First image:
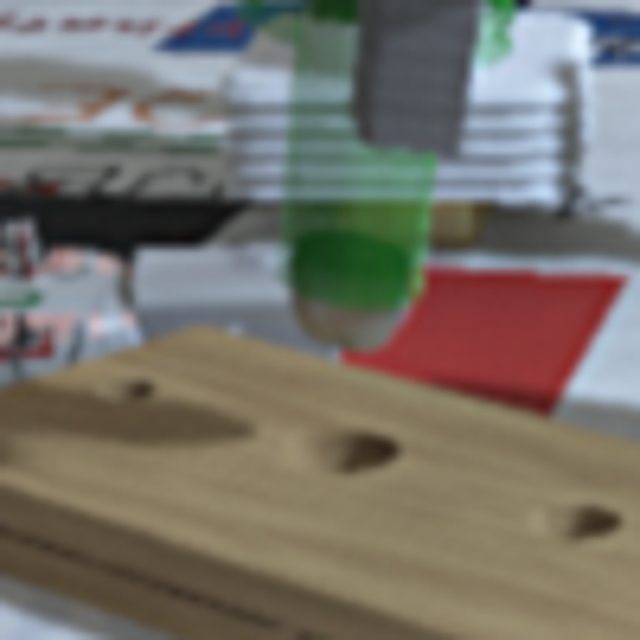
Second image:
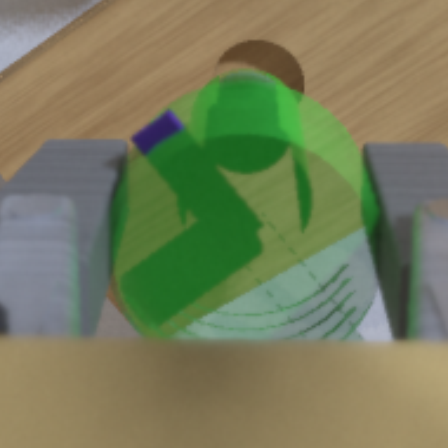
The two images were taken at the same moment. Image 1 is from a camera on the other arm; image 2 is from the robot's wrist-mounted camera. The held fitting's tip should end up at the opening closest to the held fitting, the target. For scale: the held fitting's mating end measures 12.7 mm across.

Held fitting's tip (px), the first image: (344, 333)
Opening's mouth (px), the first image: (336, 451)
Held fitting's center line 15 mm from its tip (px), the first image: (357, 190)
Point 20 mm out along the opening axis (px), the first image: (322, 261)
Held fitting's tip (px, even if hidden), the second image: (245, 108)
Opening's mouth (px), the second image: (258, 82)
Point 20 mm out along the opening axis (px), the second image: (242, 146)
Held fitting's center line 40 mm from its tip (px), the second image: (244, 237)
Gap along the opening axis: 12.3 mm
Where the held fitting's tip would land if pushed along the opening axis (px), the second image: (255, 71)
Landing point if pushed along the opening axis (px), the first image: (351, 449)

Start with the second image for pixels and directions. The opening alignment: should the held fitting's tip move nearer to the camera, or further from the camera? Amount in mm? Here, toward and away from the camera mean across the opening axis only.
Further, 1.7 mm

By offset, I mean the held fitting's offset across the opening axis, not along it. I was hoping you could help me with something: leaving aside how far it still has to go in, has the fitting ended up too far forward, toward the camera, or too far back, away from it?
forward

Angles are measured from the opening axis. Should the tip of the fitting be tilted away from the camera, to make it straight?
No

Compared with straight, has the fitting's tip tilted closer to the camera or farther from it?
Farther from the camera.
